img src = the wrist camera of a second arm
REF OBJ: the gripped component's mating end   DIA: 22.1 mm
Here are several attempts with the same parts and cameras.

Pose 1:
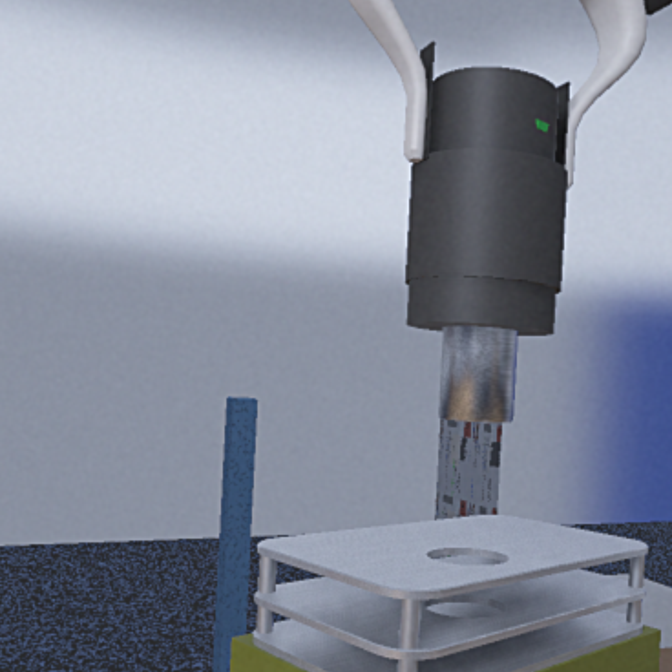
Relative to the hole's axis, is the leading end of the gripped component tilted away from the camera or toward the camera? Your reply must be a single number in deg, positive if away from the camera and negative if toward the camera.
0

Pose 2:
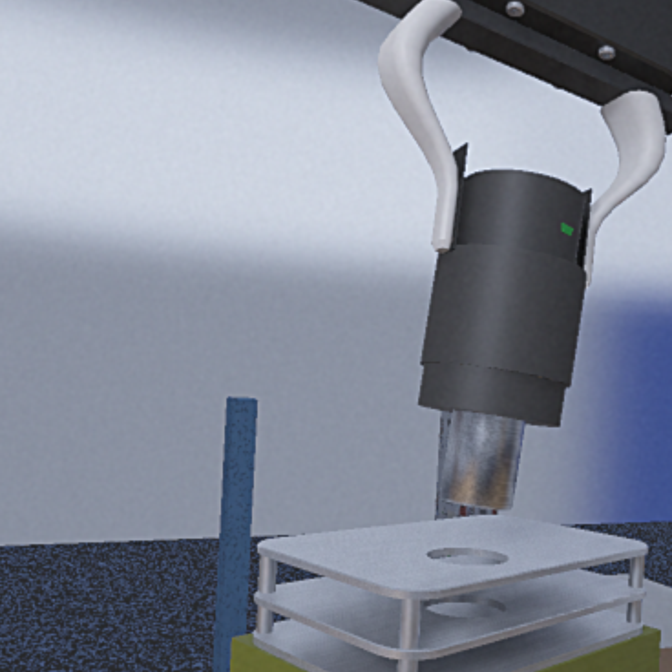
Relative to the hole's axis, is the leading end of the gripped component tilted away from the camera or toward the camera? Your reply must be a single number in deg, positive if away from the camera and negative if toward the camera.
-4

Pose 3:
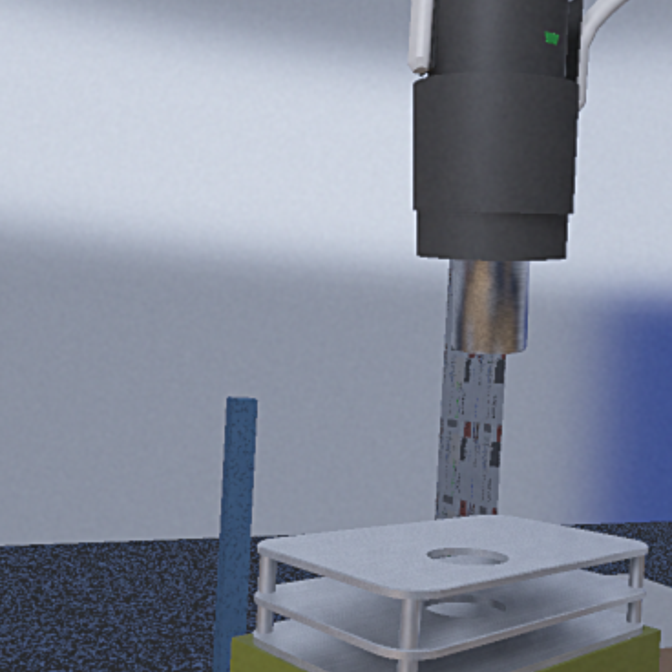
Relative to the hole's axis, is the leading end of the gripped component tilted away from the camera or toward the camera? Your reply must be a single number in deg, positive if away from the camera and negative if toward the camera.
+12

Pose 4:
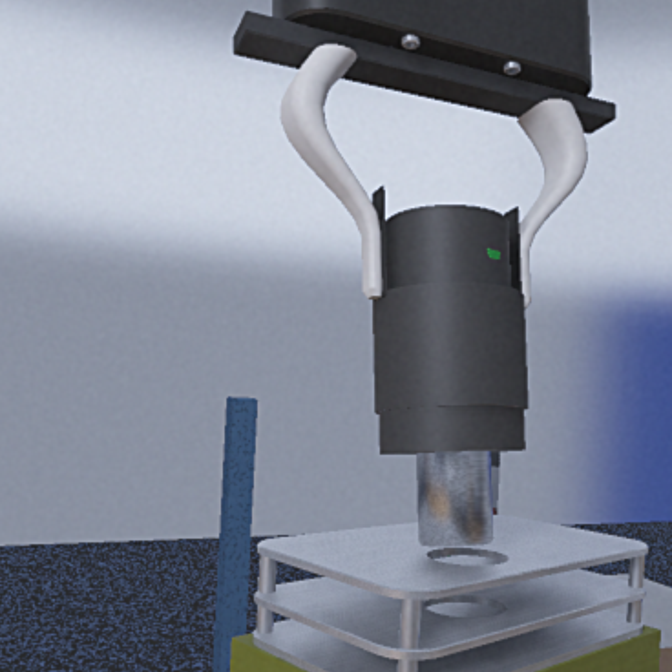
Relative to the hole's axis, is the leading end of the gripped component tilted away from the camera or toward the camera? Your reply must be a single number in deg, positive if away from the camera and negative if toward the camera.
-5

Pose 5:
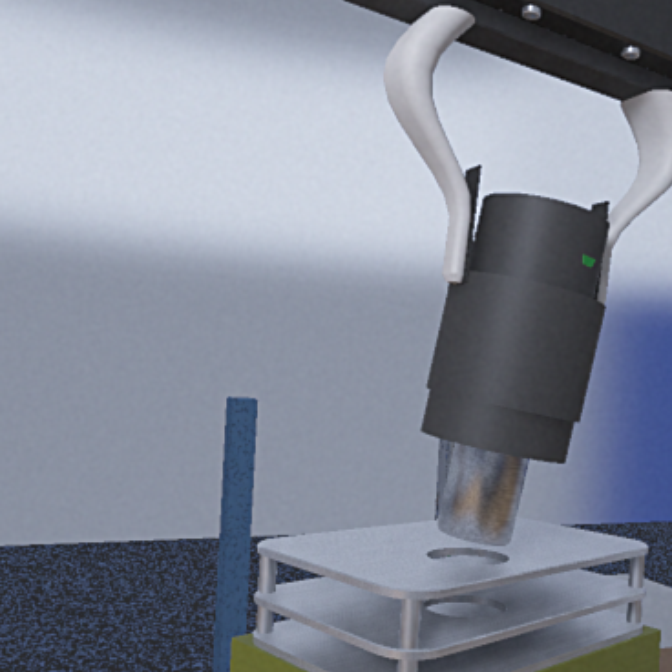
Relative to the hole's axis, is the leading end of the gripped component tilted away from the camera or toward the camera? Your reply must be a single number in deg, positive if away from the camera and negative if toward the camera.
0

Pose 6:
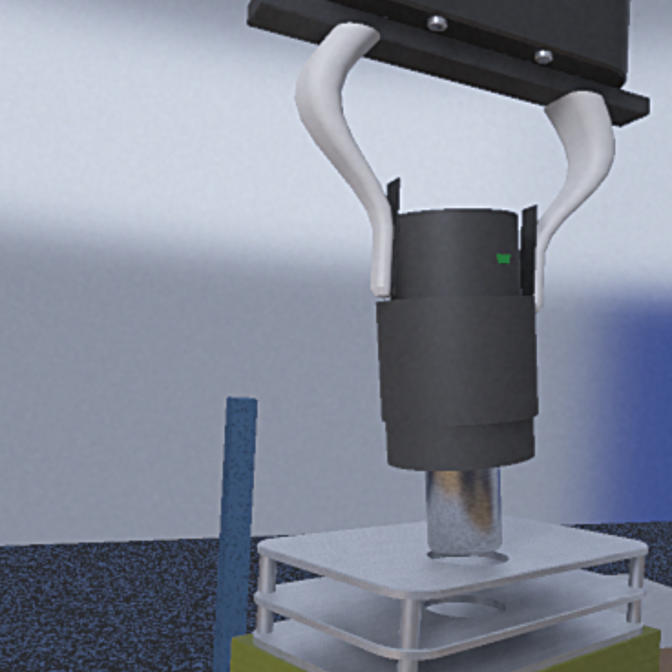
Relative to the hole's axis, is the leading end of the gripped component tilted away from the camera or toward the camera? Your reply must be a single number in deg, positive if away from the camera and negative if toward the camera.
+5

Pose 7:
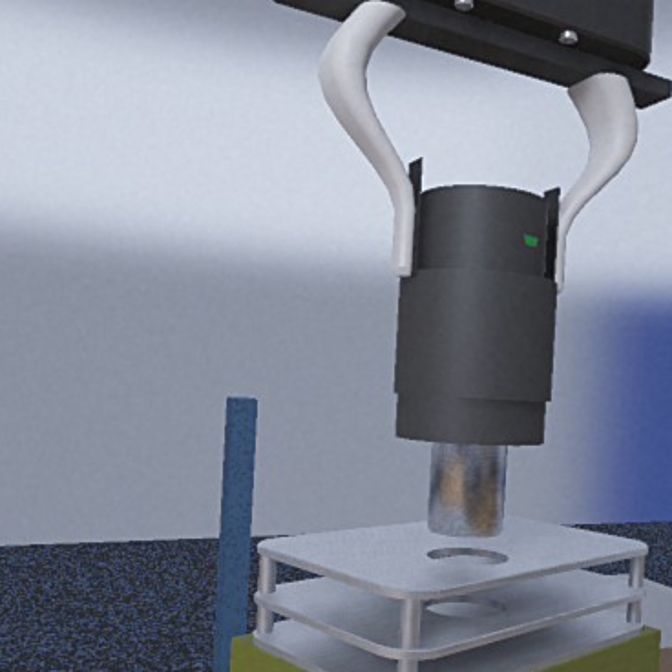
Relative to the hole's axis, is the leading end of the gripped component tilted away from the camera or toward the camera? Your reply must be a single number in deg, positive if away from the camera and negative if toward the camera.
0

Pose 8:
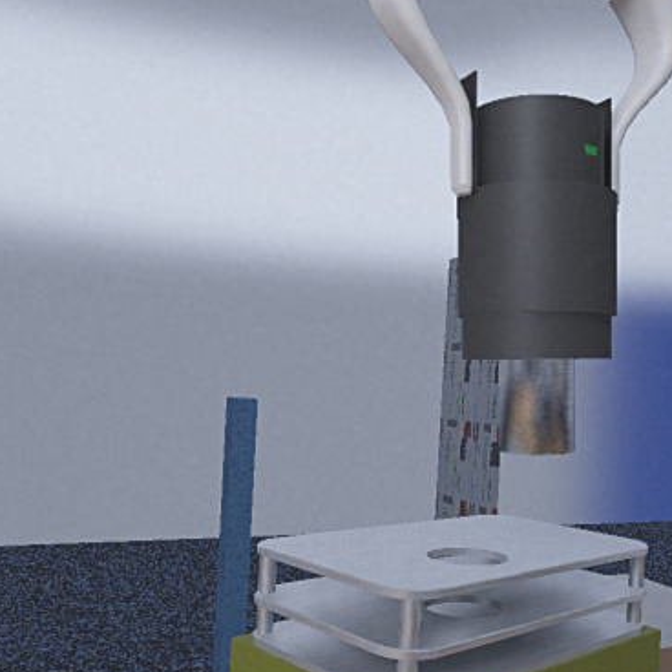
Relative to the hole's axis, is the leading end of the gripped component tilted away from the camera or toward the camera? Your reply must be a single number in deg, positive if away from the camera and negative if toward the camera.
+2
